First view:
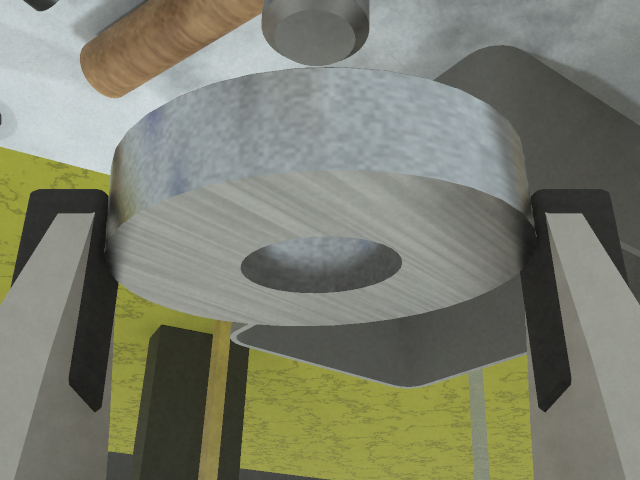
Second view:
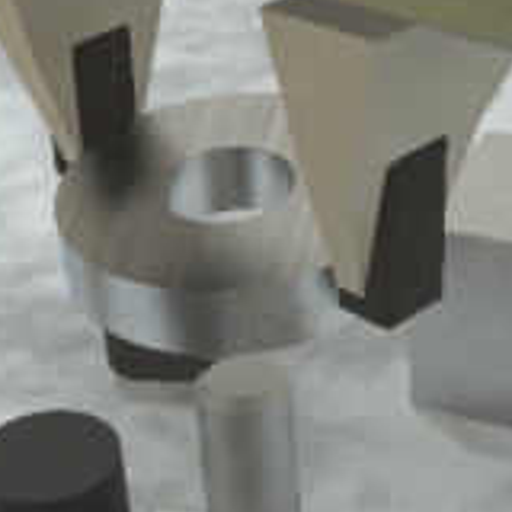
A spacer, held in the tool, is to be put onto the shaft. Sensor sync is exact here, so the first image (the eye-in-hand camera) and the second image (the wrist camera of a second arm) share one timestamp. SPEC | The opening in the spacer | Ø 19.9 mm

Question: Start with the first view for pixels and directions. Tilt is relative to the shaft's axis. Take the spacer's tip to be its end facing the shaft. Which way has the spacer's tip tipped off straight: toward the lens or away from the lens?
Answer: Toward the lens, by 5°.
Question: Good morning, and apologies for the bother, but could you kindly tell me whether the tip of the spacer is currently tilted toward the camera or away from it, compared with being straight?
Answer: Toward
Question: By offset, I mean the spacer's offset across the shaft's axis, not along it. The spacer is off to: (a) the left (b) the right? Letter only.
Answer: b
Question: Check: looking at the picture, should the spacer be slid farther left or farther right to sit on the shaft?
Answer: Farther left
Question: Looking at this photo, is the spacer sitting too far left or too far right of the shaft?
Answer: It's sitting too far right.
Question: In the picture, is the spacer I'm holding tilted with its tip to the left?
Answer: Yes
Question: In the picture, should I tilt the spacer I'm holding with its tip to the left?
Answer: No
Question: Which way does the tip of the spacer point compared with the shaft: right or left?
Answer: Left
